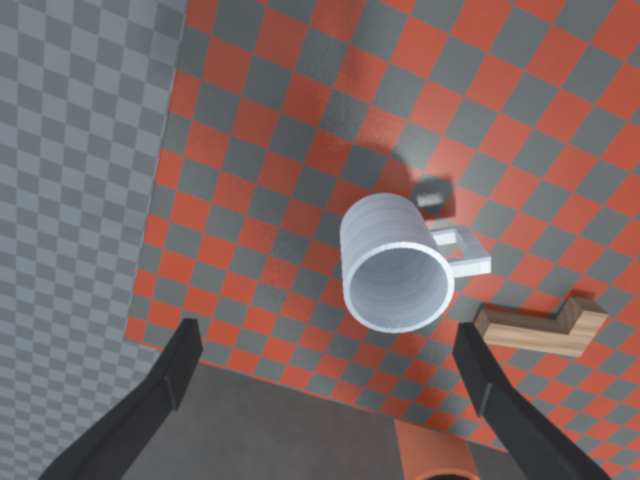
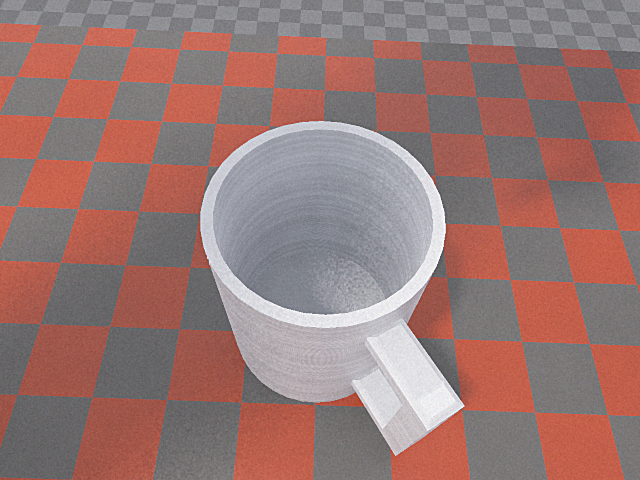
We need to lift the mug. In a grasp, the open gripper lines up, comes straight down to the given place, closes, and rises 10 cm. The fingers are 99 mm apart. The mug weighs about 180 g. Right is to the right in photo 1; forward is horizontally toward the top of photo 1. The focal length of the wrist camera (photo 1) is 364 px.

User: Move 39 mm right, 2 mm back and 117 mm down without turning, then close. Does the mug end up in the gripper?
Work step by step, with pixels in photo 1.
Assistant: Open fingertips: (312, 218) and (459, 219)
Their height above the table: 49 mm
Way in: clear.
The fingers overlap it by 35 mm from their tips.
They only catch its edge, so the first finger pushes it aside.
Answer: No.

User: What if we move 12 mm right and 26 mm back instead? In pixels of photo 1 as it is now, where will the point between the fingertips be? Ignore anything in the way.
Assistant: (355, 383)

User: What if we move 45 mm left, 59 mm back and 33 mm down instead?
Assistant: (244, 375)
